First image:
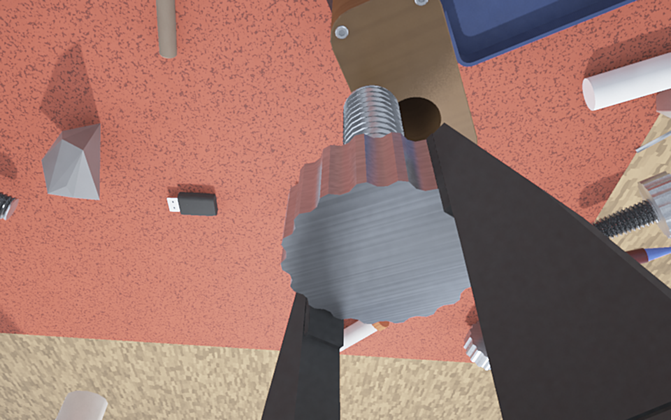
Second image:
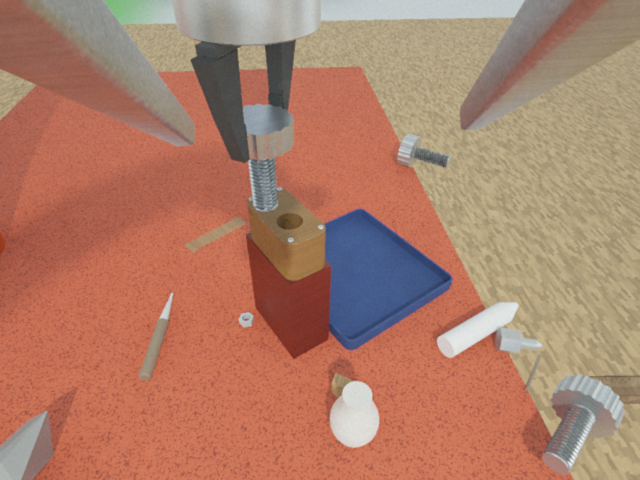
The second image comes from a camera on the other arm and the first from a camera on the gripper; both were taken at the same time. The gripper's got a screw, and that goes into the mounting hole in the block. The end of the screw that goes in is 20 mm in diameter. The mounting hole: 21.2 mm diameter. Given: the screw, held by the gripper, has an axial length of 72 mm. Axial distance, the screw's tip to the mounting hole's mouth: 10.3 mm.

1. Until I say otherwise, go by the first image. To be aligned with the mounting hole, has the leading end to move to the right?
yes
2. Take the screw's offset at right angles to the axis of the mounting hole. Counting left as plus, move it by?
-14 mm
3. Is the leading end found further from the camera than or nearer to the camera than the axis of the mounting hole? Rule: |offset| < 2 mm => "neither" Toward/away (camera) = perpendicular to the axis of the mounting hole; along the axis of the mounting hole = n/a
nearer
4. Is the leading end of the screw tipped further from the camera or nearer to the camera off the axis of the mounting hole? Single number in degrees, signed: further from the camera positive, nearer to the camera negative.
0
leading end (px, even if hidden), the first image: (370, 109)
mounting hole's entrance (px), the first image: (413, 122)
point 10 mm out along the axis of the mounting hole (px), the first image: (416, 136)
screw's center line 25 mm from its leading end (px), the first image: (373, 149)
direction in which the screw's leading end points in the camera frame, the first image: [0.02, -0.65, 0.76]
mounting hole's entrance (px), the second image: (289, 221)
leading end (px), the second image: (265, 204)
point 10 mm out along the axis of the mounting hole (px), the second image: (289, 211)
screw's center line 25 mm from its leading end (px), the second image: (263, 177)
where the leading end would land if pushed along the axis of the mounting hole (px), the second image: (266, 215)
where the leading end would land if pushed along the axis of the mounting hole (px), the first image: (369, 96)
